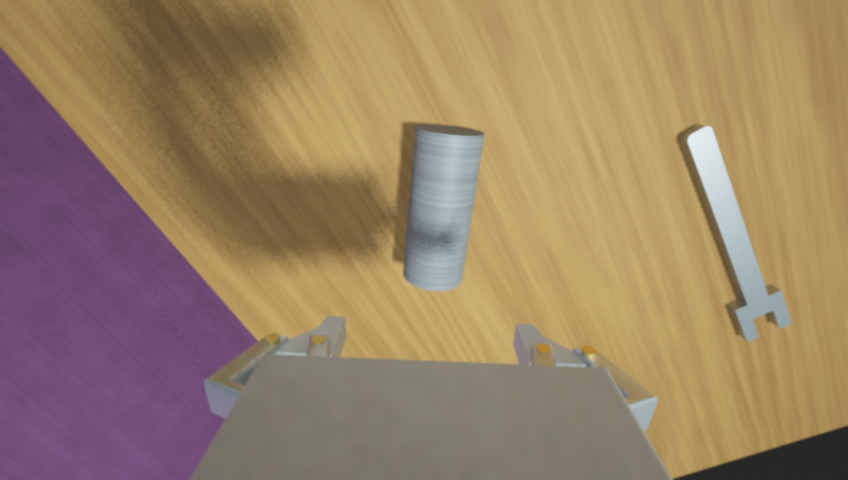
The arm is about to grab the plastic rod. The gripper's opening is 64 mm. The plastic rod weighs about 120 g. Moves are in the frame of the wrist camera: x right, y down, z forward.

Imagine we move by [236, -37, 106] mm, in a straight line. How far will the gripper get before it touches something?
All the way

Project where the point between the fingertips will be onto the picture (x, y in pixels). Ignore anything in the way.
[788, 236]

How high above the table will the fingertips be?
25 mm
